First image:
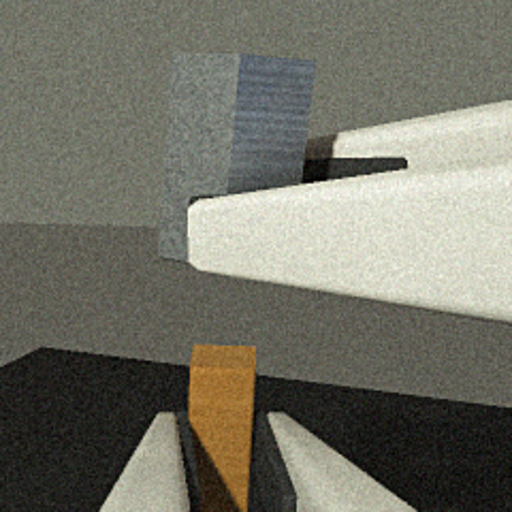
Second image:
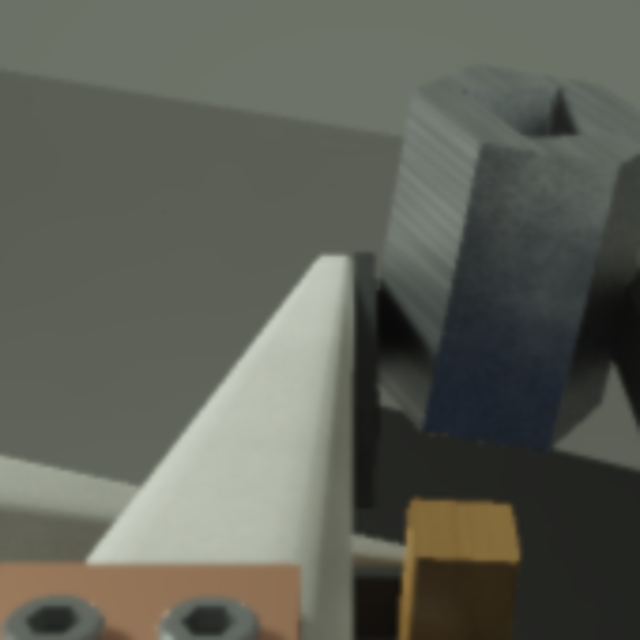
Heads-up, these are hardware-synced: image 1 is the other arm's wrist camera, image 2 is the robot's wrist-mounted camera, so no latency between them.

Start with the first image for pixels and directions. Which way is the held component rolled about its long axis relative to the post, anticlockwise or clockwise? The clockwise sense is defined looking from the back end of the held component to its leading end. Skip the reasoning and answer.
Anticlockwise
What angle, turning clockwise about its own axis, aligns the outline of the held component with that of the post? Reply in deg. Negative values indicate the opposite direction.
27.3
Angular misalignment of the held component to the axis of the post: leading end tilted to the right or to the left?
Left
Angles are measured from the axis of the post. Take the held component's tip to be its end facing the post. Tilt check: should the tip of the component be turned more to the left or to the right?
right
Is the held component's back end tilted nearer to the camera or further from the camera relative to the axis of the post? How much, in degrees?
Further, 5.2°
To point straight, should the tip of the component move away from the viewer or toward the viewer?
away
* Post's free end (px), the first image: (223, 356)
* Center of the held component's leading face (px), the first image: (226, 258)
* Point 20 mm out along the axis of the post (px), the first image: (227, 255)
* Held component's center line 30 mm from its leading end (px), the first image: (242, 86)
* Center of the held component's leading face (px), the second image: (482, 387)
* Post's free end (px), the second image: (463, 529)
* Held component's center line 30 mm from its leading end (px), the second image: (535, 149)
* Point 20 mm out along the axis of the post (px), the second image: (478, 383)
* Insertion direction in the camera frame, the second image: [-0.06, 0.91, 0.41]
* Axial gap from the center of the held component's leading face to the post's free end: 19.3 mm
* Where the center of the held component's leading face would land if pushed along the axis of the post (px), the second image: (467, 528)
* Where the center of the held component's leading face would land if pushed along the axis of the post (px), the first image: (222, 355)
